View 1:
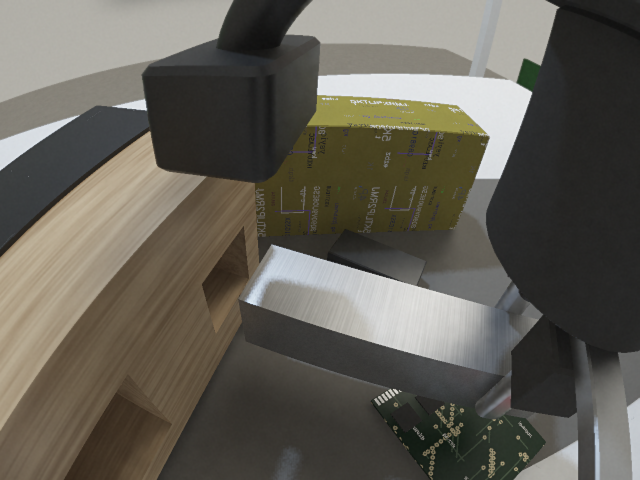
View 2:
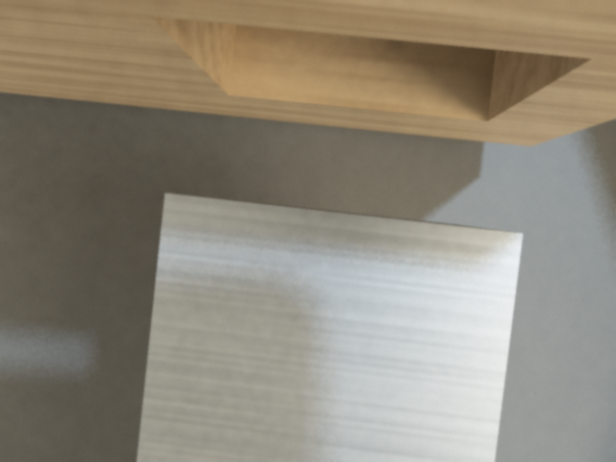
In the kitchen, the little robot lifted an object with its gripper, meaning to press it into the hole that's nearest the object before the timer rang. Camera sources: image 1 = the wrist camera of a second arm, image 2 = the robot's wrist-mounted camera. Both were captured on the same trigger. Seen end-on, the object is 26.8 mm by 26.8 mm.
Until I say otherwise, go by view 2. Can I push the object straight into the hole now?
Yes. It's lined up and straight, so guide it straight in.
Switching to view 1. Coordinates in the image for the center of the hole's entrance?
[228, 281]
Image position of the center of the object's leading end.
[258, 294]
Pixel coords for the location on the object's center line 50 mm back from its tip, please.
[390, 335]
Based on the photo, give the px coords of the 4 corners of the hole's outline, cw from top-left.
[243, 225], [249, 278], [215, 334], [201, 284]
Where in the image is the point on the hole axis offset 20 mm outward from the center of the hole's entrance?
[277, 297]
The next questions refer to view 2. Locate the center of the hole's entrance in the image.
[360, 81]
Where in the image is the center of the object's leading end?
[341, 212]
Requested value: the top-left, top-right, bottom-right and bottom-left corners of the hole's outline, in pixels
[150, 16], [592, 58], [487, 121], [228, 95]
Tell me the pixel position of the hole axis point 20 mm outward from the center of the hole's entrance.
[337, 294]
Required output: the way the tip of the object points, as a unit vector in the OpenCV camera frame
[0.11, -0.99, -0.03]
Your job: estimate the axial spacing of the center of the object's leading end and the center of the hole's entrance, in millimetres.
12.3 mm
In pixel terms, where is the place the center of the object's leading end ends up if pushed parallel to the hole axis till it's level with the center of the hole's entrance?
[355, 84]
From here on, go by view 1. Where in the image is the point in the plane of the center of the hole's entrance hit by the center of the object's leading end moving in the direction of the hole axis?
[228, 284]
